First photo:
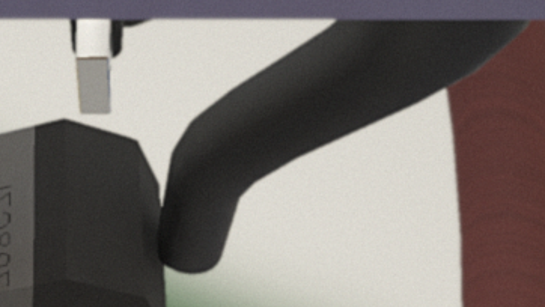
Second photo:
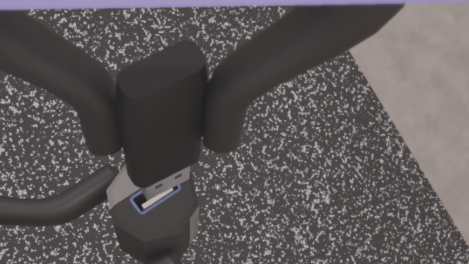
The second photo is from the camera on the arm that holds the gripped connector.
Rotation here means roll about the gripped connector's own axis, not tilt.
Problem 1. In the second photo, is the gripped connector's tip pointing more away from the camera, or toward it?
away
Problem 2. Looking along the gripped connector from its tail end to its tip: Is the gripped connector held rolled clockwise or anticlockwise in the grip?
anticlockwise
